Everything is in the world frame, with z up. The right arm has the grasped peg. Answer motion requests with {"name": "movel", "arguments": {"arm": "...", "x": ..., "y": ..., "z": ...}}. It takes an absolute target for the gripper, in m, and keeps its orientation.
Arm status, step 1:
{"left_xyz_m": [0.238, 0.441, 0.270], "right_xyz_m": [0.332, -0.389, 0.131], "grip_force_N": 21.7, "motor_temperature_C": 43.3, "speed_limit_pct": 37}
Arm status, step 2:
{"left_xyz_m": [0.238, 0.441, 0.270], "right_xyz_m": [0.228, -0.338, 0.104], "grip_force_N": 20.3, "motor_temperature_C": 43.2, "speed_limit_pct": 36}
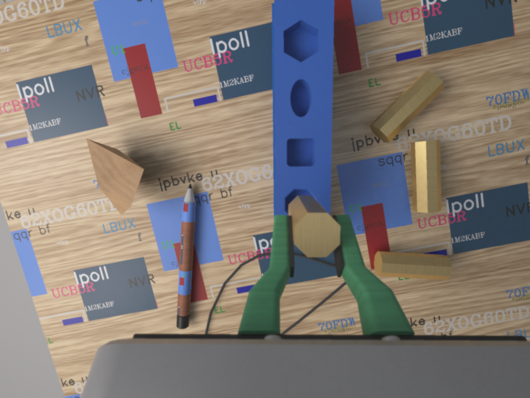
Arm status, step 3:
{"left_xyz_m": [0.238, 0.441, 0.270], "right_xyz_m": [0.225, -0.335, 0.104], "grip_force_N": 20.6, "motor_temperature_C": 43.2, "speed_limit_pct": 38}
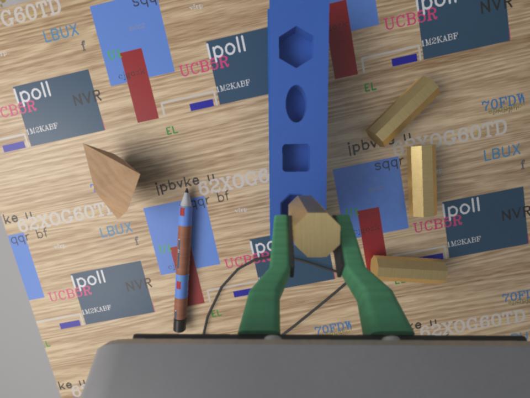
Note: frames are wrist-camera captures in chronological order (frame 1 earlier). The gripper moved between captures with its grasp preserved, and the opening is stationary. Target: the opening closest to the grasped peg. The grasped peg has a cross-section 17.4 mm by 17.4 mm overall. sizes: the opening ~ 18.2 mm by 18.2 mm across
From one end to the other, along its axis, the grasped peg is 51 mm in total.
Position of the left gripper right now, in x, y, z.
[0.238, 0.441, 0.270]

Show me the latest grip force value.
20.6 N

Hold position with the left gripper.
{"name": "movel", "arguments": {"arm": "left", "x": 0.238, "y": 0.441, "z": 0.270}}
